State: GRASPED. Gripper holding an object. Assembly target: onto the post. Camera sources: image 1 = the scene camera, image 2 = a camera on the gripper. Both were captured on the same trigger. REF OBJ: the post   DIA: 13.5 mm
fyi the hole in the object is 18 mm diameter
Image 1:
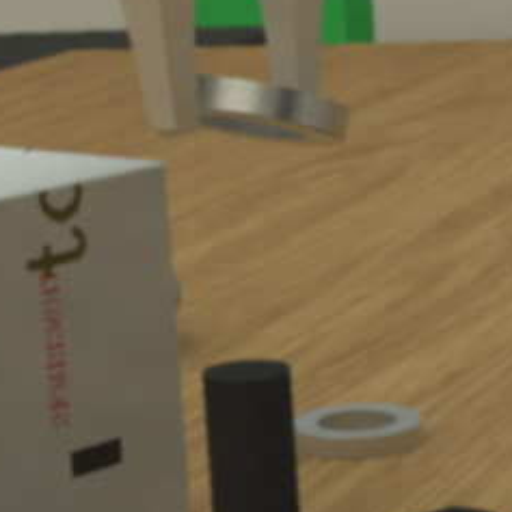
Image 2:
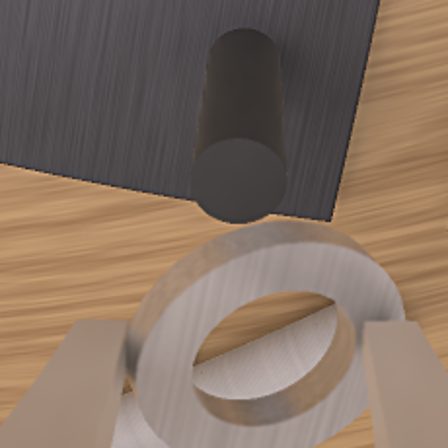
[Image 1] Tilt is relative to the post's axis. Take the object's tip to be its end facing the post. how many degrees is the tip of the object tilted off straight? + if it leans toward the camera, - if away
+14.6°

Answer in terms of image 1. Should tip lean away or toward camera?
away

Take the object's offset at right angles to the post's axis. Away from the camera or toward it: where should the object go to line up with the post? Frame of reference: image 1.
Toward it

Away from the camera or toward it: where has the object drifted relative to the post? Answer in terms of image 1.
Away from it

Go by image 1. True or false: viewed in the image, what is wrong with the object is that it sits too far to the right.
True

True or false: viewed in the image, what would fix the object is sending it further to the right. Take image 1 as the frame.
False

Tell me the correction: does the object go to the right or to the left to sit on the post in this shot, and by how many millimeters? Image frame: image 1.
To the left, 2.9 millimeters

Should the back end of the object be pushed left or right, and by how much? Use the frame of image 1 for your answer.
Left, 13.8°

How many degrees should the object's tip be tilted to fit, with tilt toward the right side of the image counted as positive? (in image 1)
13.8°
